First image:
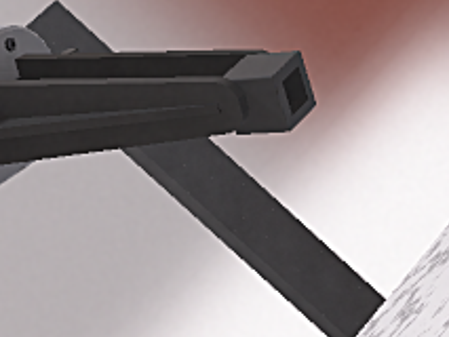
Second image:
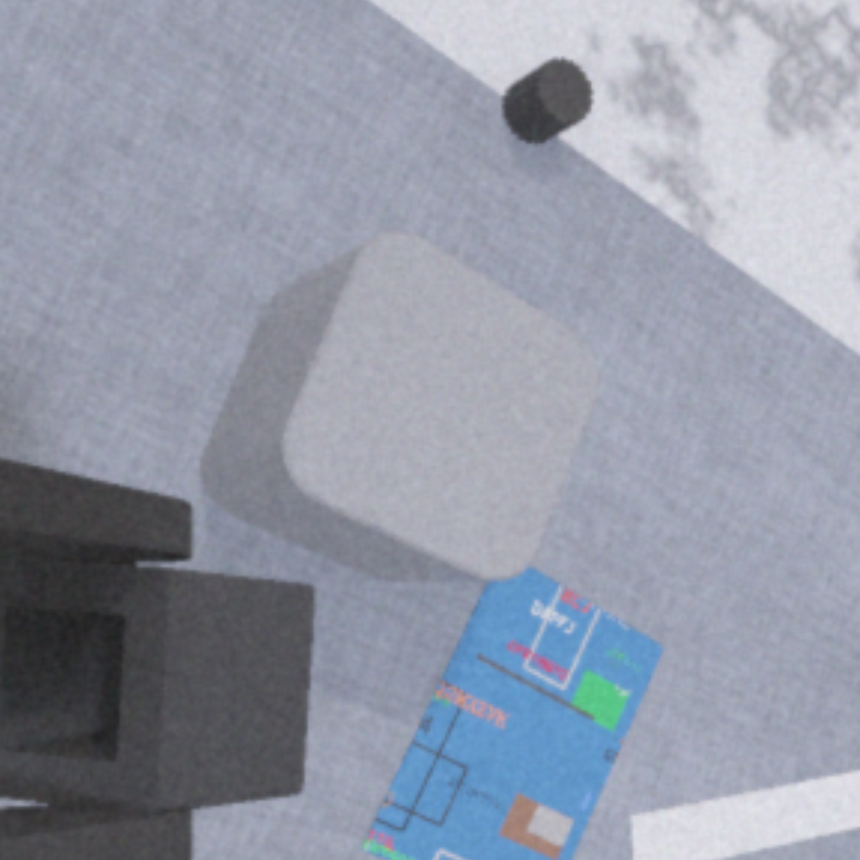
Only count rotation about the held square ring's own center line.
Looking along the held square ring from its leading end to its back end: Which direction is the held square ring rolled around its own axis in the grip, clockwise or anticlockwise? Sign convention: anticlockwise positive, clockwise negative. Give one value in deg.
4
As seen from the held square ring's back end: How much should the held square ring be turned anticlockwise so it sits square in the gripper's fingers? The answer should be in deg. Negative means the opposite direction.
4
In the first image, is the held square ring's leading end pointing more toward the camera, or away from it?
toward
